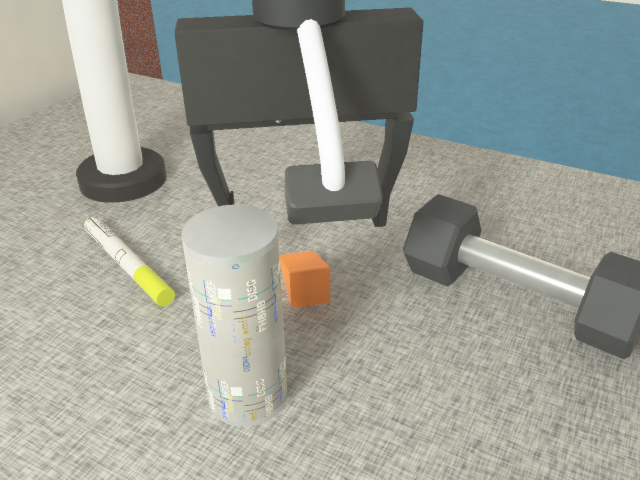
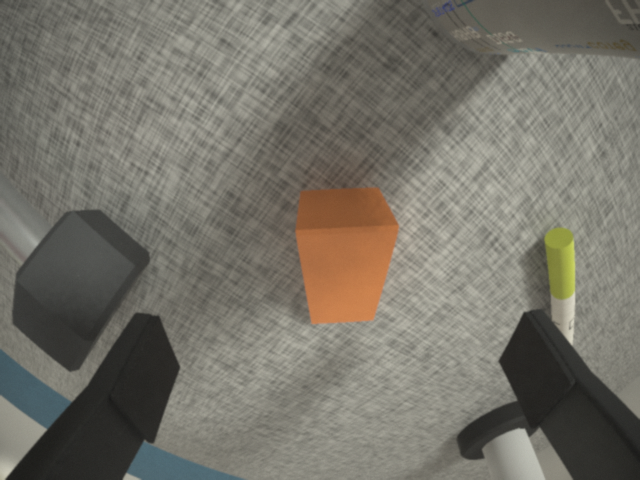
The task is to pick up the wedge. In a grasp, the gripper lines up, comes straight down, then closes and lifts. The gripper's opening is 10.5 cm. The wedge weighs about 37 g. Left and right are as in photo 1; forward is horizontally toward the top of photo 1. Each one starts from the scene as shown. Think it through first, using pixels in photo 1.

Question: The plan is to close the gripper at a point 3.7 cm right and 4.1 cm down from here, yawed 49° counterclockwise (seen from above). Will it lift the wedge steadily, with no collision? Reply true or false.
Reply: Open fingertips: (316, 302) and (383, 236)
Their height above the table: 1.9 cm
Way in: clear.
The fingers overlap it by 1.5 cm from their tips.
They meet a corner or a slope.
That's too steep for friction to hold.
Answer: false

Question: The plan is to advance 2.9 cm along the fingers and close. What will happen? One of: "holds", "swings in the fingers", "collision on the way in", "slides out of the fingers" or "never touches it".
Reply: Open fingertips: (240, 261) and (370, 249)
Their height above the table: 3.1 cm
Way in: clear.
Between the pads: nothing. They close 0.2 cm short of it.
Answer: never touches it
